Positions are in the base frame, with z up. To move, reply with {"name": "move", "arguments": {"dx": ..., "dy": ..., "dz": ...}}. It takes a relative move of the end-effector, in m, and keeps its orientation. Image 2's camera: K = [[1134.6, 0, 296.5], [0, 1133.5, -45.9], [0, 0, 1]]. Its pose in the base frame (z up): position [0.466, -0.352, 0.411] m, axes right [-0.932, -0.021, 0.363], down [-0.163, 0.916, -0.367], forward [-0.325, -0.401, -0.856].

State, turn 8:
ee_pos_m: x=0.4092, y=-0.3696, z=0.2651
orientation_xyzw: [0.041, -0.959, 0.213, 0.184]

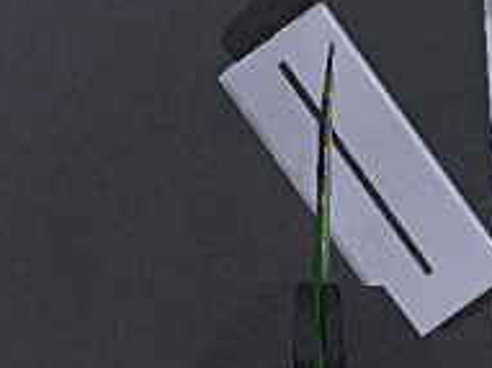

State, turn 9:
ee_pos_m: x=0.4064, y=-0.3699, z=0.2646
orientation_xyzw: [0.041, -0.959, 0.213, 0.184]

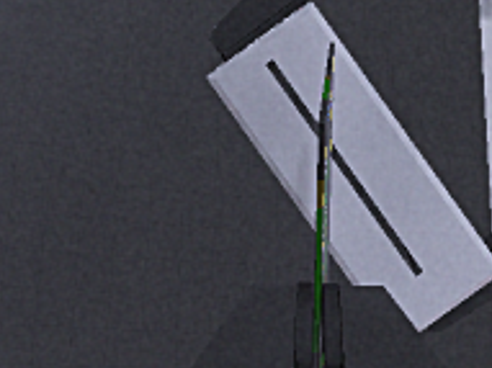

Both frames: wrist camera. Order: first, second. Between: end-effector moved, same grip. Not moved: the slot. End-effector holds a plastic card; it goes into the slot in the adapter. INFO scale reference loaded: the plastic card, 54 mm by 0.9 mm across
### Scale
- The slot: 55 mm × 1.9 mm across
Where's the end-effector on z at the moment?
0.2646 m

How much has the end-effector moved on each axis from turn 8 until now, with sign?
x=-0.0028, y=-0.0003, z=-0.0005

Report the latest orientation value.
[0.041, -0.959, 0.213, 0.184]

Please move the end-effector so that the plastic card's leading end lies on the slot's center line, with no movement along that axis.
{"name": "move", "arguments": {"dx": -0.0034, "dy": 0.0003, "dz": 0.0012}}
